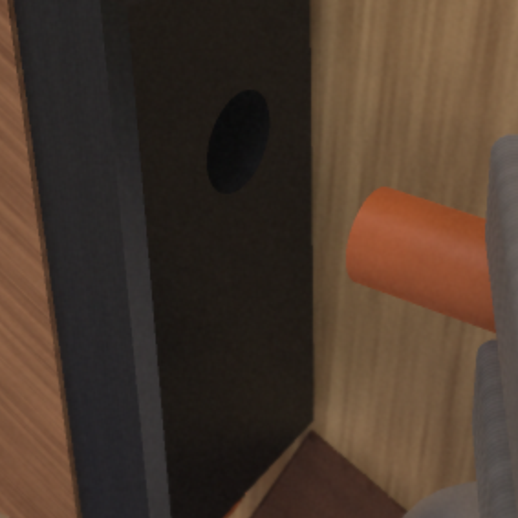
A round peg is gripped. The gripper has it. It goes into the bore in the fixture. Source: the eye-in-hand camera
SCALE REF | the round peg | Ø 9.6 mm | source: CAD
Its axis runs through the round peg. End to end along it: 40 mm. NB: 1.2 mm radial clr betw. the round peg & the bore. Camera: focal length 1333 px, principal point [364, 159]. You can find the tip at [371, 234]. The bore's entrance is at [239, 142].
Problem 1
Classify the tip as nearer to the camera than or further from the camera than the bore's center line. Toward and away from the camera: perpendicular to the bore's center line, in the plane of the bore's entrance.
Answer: Nearer
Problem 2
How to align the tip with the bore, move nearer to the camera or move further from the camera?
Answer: Further
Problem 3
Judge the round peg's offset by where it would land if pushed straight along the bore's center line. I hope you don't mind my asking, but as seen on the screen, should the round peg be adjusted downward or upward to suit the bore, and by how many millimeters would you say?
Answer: Upward, 4.7 mm
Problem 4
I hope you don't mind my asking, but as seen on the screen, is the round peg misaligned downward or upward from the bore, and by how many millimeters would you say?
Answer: Downward, 4.7 mm
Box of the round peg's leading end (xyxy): [345, 186, 396, 282]
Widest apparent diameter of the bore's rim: 108 px
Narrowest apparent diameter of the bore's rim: 56 px
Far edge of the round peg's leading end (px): [391, 240]
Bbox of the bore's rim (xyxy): [206, 89, 269, 193]
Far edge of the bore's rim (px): [264, 151]
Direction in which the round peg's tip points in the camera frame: [-0.86, -0.27, 0.44]
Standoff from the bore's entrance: 23.2 mm
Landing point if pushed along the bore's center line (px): [177, 168]
